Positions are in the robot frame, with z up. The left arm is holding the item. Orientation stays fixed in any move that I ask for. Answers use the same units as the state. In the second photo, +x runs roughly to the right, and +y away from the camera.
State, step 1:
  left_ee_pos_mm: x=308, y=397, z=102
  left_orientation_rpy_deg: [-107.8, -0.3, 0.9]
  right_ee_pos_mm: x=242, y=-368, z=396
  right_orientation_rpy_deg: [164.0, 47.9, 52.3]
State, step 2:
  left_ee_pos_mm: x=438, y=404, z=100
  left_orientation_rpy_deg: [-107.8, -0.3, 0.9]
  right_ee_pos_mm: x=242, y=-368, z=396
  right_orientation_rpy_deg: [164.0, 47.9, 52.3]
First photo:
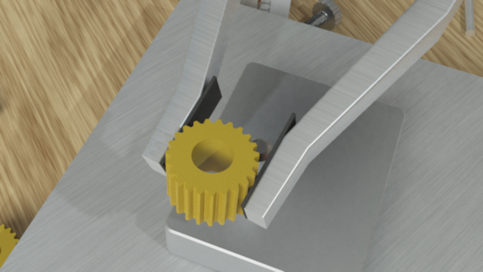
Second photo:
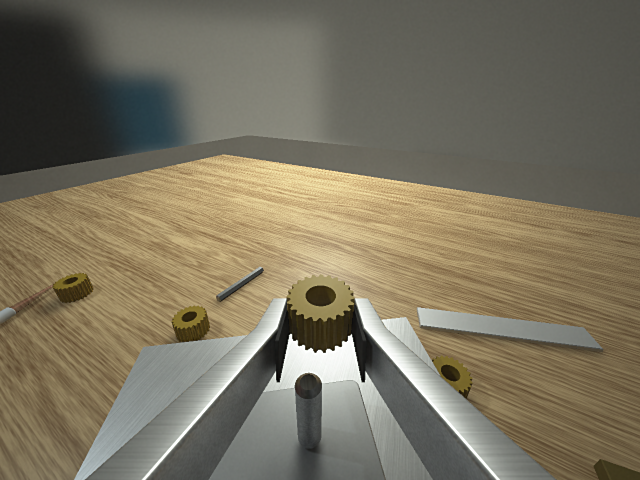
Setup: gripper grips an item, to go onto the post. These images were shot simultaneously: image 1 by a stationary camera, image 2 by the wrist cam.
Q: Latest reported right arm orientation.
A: [164.0, 47.9, 52.3]

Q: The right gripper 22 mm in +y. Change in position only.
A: x=0, y=22, z=0

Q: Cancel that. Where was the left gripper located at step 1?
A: x=308, y=397, z=102

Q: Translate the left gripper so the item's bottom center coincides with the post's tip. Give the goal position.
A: x=434, y=380, z=97
